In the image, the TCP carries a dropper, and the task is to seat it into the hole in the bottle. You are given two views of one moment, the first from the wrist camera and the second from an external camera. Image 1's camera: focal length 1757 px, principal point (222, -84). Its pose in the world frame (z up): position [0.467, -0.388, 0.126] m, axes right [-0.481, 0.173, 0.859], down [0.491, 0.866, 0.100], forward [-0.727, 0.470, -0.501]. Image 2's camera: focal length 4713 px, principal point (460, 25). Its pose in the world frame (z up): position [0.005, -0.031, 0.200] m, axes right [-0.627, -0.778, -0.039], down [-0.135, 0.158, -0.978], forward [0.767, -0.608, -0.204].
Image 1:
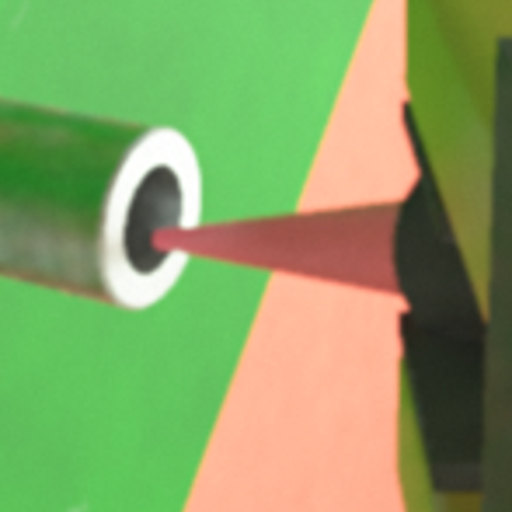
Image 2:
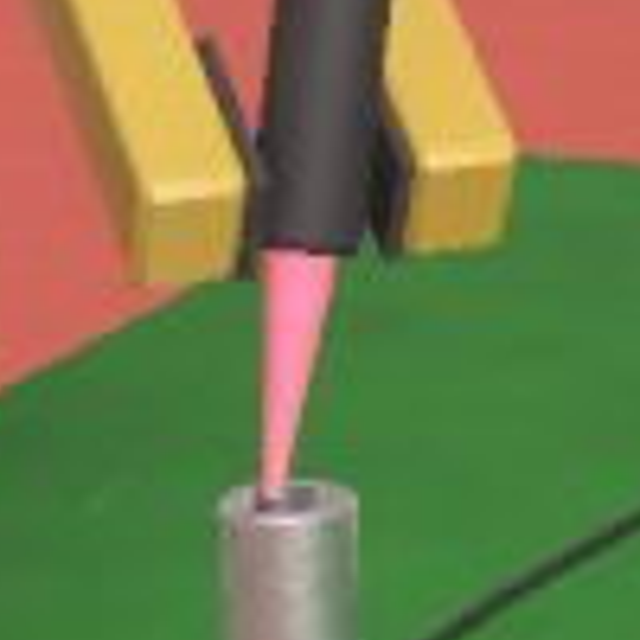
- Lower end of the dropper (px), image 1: (159, 239)
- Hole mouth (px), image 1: (154, 219)
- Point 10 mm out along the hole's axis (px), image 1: (264, 243)
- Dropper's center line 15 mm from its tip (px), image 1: (311, 244)
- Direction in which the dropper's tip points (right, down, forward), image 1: [-0.77, 0.09, 0.63]
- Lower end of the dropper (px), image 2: (271, 498)
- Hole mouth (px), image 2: (286, 498)
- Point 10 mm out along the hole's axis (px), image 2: (282, 405)
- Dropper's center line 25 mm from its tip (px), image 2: (301, 256)
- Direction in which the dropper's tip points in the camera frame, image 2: [-0.12, 0.99, 0.01]
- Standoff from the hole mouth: 0.03 cm
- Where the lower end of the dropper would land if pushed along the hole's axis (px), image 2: (272, 501)
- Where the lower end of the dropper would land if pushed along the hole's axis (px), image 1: (156, 238)

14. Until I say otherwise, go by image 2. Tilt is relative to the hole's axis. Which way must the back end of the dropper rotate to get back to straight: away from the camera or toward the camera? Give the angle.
Toward the camera, 11°

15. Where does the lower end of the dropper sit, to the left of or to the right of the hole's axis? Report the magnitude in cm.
Left, 0.15 cm

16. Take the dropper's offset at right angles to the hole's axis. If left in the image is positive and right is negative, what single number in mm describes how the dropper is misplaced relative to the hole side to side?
+1.5 mm

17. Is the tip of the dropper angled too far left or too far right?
Too far left

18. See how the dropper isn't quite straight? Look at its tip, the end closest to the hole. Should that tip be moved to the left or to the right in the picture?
Right

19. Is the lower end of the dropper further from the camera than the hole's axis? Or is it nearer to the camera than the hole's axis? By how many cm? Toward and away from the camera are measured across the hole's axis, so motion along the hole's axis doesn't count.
Nearer, 0.07 cm
